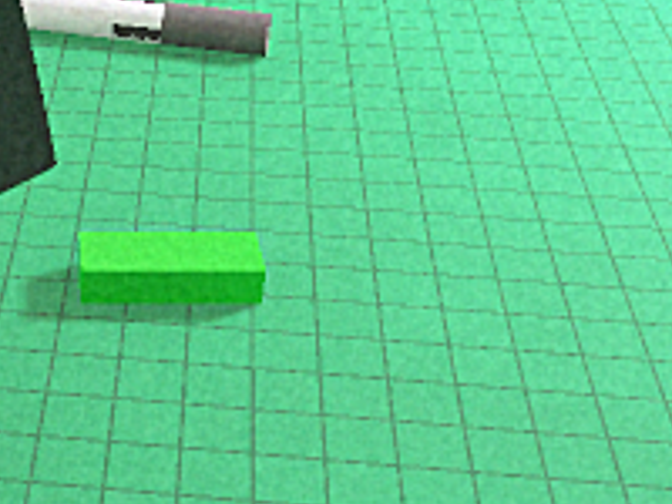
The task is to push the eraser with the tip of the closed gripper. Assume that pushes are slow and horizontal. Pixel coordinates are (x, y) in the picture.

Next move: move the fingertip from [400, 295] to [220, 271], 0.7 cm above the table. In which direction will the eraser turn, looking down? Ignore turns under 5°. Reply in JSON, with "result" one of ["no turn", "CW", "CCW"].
{"result": "no turn"}
